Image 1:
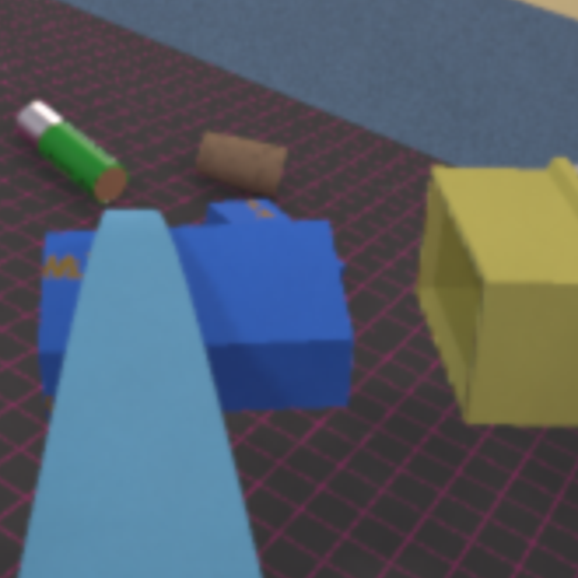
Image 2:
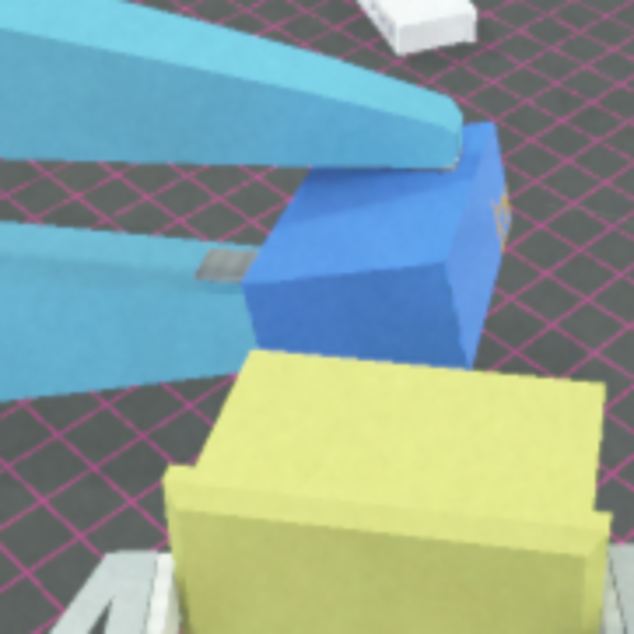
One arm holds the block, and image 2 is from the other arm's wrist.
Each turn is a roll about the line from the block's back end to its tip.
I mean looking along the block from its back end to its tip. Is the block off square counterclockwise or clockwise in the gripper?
clockwise
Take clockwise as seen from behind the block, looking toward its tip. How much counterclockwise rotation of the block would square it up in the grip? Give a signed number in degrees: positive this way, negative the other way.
11
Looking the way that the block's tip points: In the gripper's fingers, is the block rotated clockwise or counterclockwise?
clockwise
